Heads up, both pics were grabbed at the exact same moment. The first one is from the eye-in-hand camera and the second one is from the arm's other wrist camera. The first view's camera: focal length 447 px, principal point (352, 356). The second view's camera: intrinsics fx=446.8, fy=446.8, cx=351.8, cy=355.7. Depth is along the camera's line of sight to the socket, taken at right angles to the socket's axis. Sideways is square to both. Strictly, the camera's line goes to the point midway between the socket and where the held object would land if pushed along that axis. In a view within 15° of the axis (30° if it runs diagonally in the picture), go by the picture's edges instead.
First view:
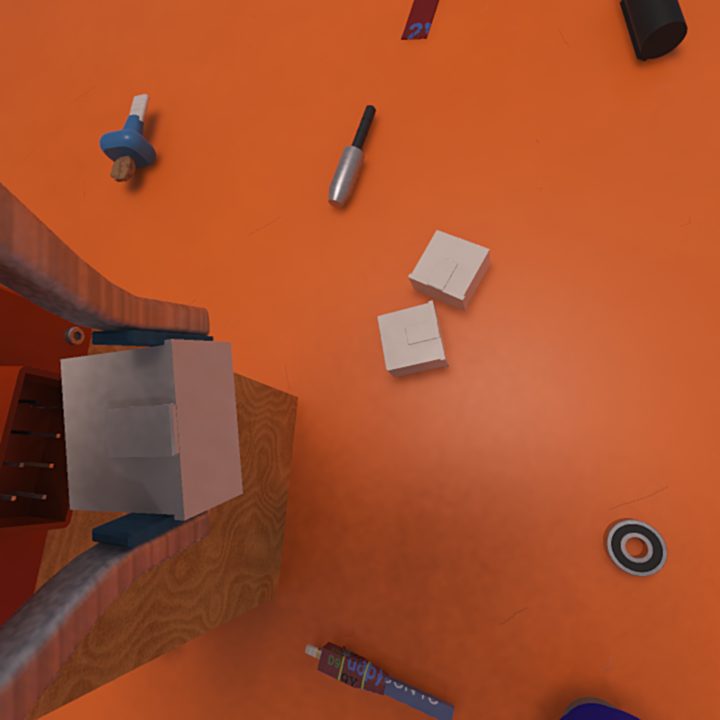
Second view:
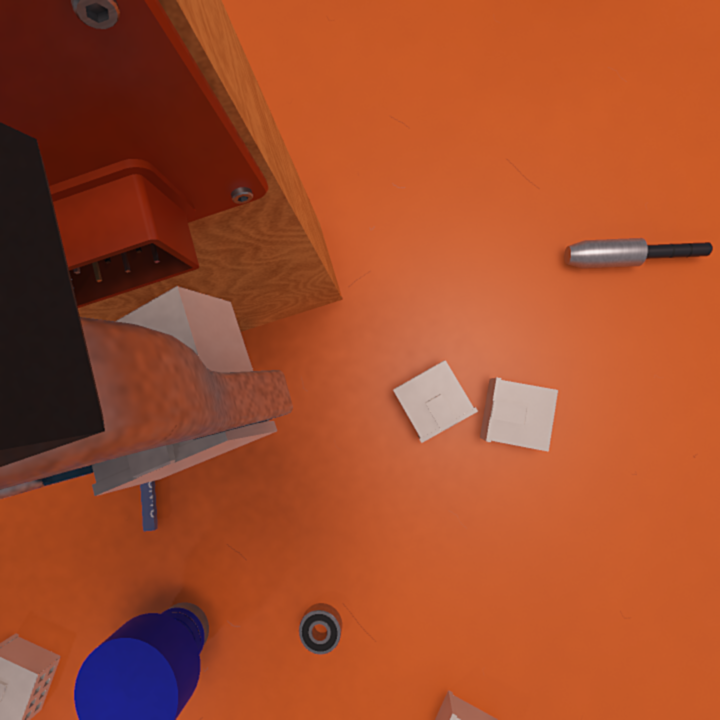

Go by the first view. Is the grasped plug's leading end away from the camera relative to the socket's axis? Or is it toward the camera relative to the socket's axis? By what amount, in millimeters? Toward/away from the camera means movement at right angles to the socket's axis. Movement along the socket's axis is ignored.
Away, 2.4 mm
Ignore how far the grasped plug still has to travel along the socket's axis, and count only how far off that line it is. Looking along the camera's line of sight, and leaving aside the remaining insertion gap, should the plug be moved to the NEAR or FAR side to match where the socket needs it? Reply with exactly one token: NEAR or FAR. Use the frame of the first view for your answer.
NEAR
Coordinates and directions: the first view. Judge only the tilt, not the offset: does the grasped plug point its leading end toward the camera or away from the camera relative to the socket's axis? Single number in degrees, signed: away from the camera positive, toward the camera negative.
4
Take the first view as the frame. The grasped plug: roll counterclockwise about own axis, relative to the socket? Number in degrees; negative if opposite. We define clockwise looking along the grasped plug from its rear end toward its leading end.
14
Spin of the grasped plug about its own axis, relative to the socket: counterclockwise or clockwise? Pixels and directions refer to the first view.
Counterclockwise
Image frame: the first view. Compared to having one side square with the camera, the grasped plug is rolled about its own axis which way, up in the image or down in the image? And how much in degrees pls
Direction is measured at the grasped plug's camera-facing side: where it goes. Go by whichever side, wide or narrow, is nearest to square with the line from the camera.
Down, 6 degrees
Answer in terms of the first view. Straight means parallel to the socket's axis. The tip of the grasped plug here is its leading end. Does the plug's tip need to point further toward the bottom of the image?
No
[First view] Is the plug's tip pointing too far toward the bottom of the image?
Yes
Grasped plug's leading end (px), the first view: (100, 428)
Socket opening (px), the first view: (46, 450)
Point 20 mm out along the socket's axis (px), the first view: (126, 456)
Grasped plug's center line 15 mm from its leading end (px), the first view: (158, 425)
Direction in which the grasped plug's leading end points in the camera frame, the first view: [-0.92, 0.10, 0.38]
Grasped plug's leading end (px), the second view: (149, 324)
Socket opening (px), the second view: (105, 279)
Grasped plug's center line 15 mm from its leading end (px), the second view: (171, 399)
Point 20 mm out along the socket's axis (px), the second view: (130, 383)
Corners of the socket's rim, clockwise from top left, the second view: (2, 293), (152, 242), (193, 267), (67, 309)
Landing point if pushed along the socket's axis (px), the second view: (137, 274)
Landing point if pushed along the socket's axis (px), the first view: (62, 426)
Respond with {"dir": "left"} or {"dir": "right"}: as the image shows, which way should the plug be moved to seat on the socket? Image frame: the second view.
{"dir": "left"}
